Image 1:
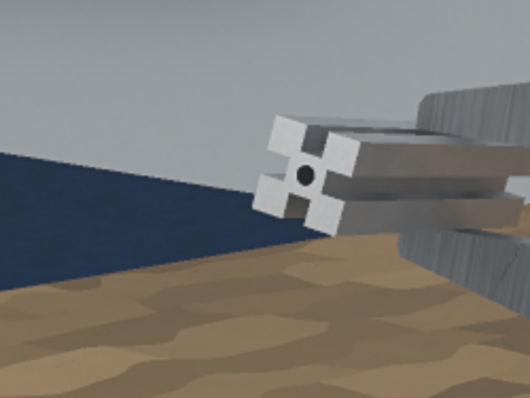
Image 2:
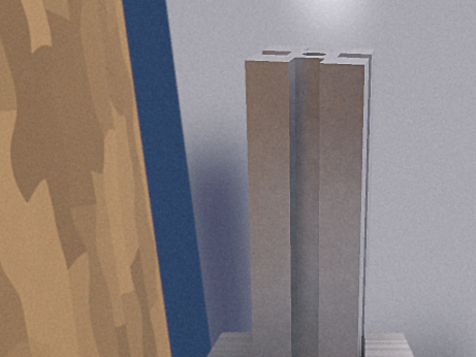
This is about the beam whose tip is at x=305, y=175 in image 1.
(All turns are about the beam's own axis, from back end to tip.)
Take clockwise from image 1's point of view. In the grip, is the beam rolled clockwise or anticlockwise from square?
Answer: Clockwise

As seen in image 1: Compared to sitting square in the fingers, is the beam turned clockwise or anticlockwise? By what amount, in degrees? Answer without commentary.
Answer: 6 deg clockwise

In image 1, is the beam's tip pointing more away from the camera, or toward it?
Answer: Toward
